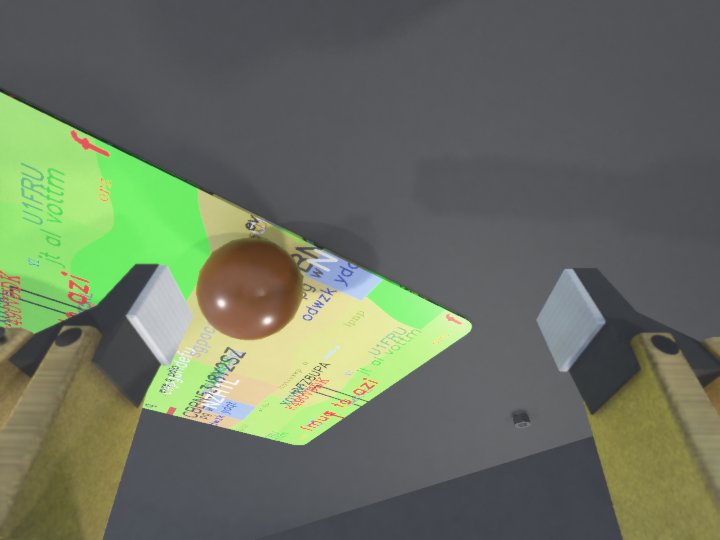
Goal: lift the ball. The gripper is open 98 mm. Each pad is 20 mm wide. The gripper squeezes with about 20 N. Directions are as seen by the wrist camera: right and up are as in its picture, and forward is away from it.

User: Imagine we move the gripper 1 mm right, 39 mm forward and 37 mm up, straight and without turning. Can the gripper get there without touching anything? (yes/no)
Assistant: yes
